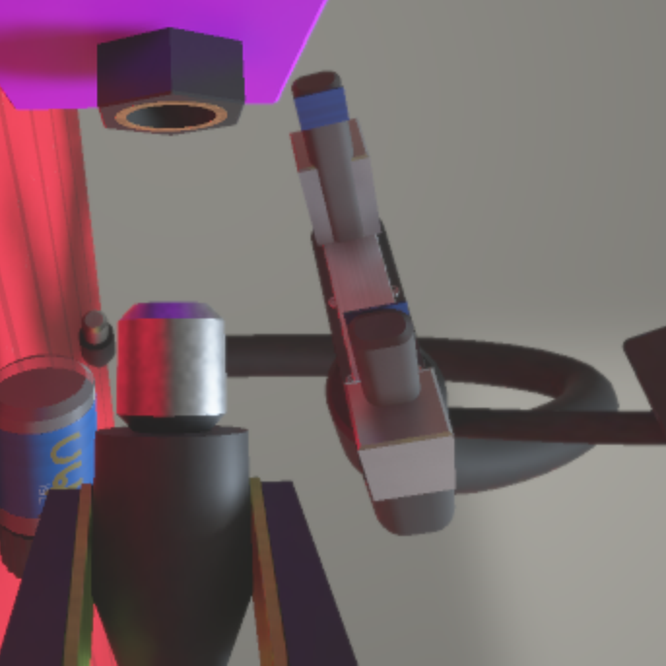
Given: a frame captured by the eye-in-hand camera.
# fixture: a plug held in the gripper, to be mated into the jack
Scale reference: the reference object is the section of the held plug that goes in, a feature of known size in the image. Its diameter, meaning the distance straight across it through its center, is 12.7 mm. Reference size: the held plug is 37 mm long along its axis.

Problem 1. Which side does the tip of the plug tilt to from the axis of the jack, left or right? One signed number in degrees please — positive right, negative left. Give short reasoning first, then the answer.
Tip at (171, 304)
30 mm back along its center line: (172, 590)
If it were straight, that would be at (178, 586)
The difference has a component of 6.5 px left
At about 9.19 px/mm, that's 6.5 / 9.19 = 0.7 mm
Its rear end leans asin(0.7 / 30) = 1° that way, so its tip points right
Final answer: +1
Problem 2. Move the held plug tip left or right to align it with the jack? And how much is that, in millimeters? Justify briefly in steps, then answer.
Tip at (171, 304), jack at (171, 117)
Gap along the axis ≈ 27.2 mm
Pushed straight in, it lands at (165, 88)
Its miss has a component of 5.2 px left
Scale that way ≈ 7.2 px/mm
Offset = 5.2 / 7.2 = 0.7 mm
Final answer: right, 0.7 mm
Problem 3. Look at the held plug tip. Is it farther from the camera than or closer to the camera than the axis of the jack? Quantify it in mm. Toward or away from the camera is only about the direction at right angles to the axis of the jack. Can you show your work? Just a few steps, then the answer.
Tip at (171, 304), jack at (171, 117)
Gap along the axis ≈ 27.2 mm
Pushed straight in, it lands at (165, 88)
Its miss has a component of 28.4 px closer to the camera
Scale that way ≈ 2.01 px/mm
Offset = 28.4 / 2.01 = 14.1 mm
Final answer: closer, 14.1 mm
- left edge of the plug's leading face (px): (134, 304)
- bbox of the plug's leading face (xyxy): [134, 301, 207, 307]
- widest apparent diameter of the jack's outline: 90 px
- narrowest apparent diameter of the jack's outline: 24 px
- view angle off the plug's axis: 86°
